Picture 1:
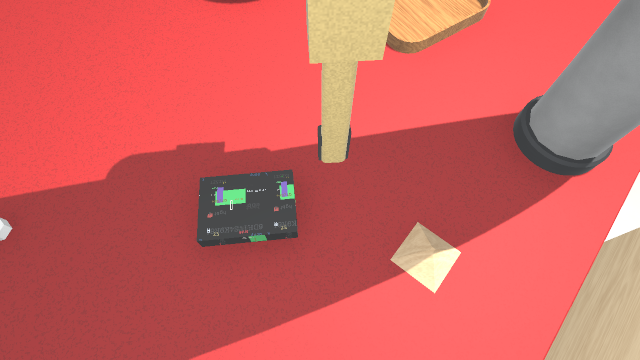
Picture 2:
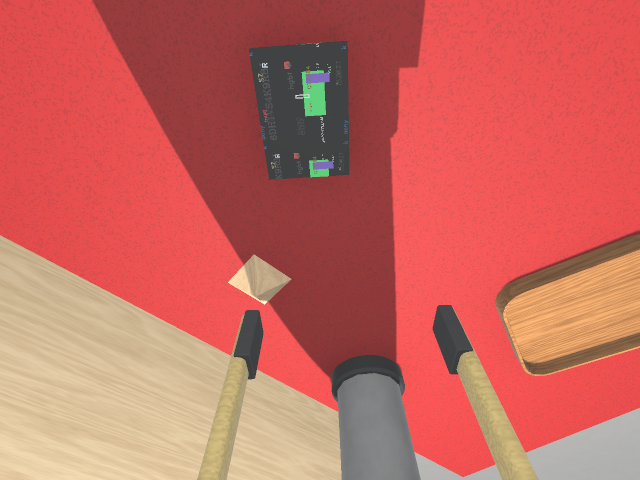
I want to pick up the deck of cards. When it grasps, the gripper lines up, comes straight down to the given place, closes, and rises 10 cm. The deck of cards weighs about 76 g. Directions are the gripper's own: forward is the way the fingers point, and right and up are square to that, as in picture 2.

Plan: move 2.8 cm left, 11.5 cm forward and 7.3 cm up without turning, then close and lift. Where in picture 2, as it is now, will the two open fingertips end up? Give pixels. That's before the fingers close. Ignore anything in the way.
(232, 121) and (358, 117)

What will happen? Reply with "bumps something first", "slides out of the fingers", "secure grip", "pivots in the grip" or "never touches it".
never touches it

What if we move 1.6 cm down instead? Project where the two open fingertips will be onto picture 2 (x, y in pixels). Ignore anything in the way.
(265, 343) and (429, 339)

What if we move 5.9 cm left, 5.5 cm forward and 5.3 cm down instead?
(202, 319) and (319, 316)

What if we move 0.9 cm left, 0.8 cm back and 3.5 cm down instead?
(251, 378) and (411, 375)

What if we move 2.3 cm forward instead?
(268, 290) and (421, 286)
